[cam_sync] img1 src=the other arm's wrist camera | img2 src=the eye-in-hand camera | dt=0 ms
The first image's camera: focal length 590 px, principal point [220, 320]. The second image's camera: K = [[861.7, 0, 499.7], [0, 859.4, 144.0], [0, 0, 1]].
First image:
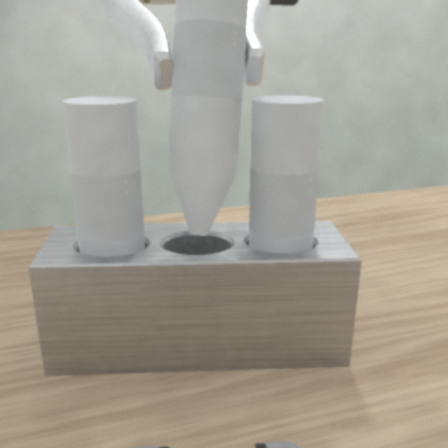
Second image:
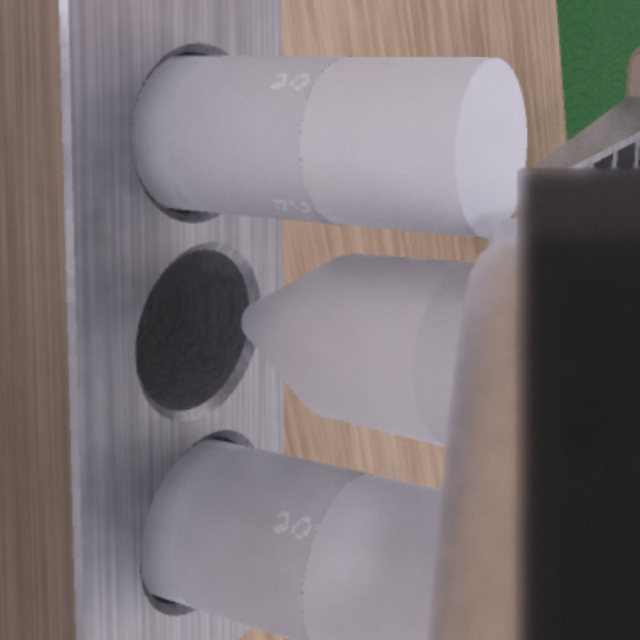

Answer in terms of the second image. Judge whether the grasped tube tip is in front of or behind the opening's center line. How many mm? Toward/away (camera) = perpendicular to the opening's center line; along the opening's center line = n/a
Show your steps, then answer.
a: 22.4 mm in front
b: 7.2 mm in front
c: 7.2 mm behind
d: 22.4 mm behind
The second image: tip at [256, 320], opening at [203, 330]
The first image: tip at [198, 234], opening at [197, 242]
Let g be the gap along the axis, d the offset away from the second image's camera, and s the offset downward in the second image
s ≈ -3.4 mm
In the second image it looks 9.2 mm out along the axis: 0.77 g + 0.64 d + 0.01 s = 9.2
In the first image it looks 3.1 mm out along the axis: 0.95 g - 0.31 d + 0.11 s = 3.1
Solving: g = 6.0 mm, d = 7.2 mm
Answer: c

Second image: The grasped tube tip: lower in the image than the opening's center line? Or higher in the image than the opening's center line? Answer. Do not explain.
higher

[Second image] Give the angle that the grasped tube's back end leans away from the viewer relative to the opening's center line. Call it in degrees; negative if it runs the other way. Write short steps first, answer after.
Tip at [256, 320]
30 mm back along its center line: [365, 337]
If it were straight, that would be at [390, 340]
The difference has a component of 20.1 px toward the viewer
At about 2.75 px/mm, that's 20.1 / 2.75 = 7.3 mm
Its back end leans asin(7.3 / 30) = 14° that way, so its tip points away from the viewer
Answer: -14
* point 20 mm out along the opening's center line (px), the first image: [196, 197]
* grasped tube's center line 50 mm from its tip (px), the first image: [205, 111]
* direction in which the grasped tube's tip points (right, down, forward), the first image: [-0.07, 0.97, 0.22]
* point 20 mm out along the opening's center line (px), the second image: [291, 344]
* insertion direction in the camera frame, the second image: [-0.92, -0.04, 0.39]
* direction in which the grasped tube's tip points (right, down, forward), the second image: [-0.81, 0.02, 0.59]
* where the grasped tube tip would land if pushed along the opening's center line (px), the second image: [232, 316]
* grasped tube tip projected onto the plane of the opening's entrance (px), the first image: [199, 247]

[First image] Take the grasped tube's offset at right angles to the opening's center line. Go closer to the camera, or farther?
Farther.

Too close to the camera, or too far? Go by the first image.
Too close.

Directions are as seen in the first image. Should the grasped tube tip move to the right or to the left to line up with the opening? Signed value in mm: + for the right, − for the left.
-0.8
